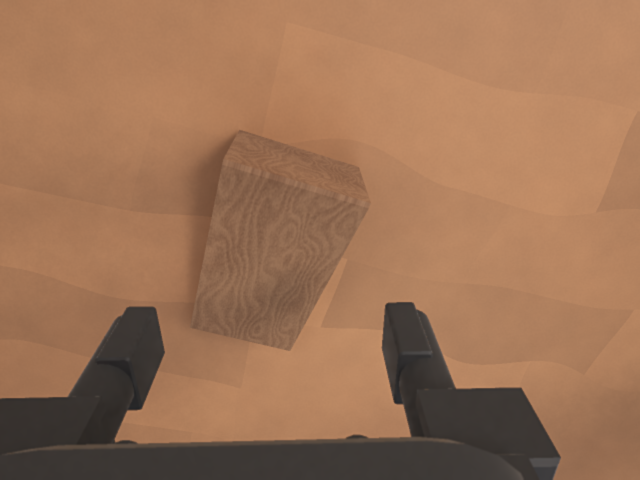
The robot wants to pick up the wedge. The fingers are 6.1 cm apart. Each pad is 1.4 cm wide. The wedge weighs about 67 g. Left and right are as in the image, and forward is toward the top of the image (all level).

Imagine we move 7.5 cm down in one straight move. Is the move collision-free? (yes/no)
no

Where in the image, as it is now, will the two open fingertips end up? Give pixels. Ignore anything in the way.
(212, 217) and (356, 215)

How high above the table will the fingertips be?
0.6 cm
